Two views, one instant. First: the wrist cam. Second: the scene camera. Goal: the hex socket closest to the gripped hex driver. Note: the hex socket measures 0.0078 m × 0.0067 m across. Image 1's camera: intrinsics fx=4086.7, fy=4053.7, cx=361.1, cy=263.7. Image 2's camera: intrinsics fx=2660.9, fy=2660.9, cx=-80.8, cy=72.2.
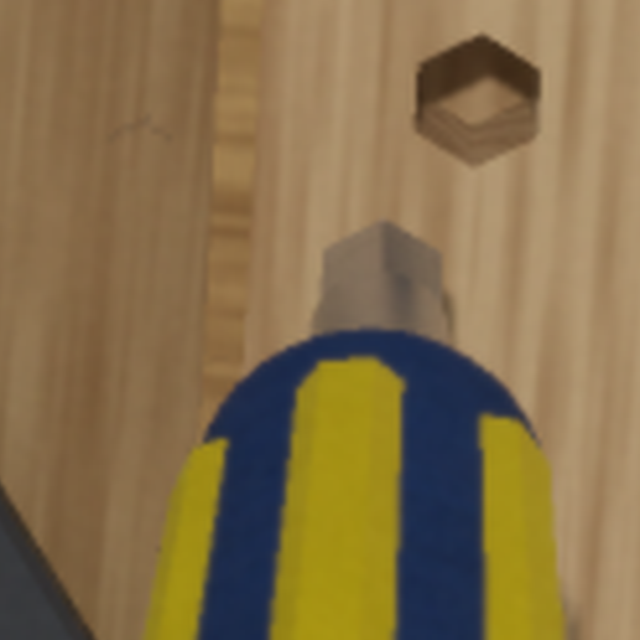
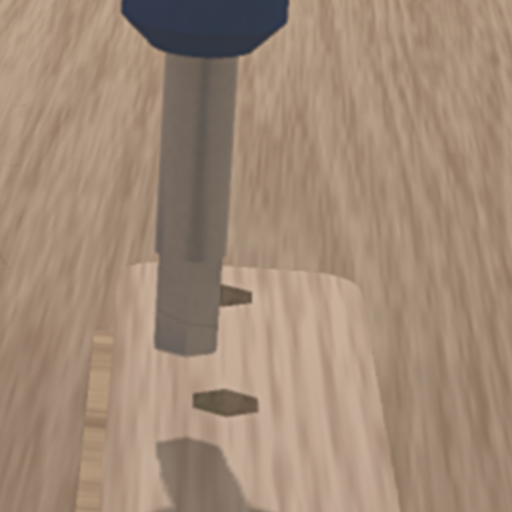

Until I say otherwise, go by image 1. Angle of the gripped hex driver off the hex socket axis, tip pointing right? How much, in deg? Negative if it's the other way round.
0
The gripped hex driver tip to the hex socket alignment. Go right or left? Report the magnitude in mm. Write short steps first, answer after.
Tip at x=381, y=279, hex socket at x=477, y=100
Gap along the axis ≈ 8.7 mm
Pushed straight in, it lands at x=383, y=230
Its miss has a component of 94.9 px left
Scale that way ≈ 18.31 px/mm
Offset = 94.9 / 18.31 = 5.2 mm
So: Right, 5.2 mm
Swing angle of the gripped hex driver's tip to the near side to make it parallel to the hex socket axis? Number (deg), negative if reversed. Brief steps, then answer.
If it were straight, the gripped hex driver would be seen about 18° from end-on
It's seen about 17° from end-on
Its rear end leans 18 - 17 = 1° to the near side, so its tip points to the far side
So: 1
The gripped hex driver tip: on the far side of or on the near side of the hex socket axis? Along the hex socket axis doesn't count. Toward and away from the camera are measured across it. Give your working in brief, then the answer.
Image 1: tip at x=381, y=279, hex socket at x=477, y=100
Image 2: tip at x=184, y=347, hex socket at x=225, y=402
Let g be the gap along the axis, d the offset away from image 1's camera, and s the offset to the right in image 1
s ≈ -5.2 mm
In image 1 it looks 9.3 mm out along the axis: 0.27 g + 0.96 d + 0.04 s = 9.3
In image 2 it looks 5.1 mm out along the axis: 0.93 g - 0.38 d + 0.04 s = 5.1
Solving: g = 8.7 mm, d = 7.4 mm
So: Far side
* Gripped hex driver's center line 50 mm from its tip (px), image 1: x=363, y=631
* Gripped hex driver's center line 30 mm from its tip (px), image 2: x=202, y=52
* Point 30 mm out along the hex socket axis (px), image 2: x=245, y=121
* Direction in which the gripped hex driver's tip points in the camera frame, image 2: [-0.03, 0.97, 0.24]
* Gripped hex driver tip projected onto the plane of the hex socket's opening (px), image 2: x=179, y=429
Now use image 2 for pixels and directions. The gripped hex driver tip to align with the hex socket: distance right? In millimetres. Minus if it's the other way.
4.4
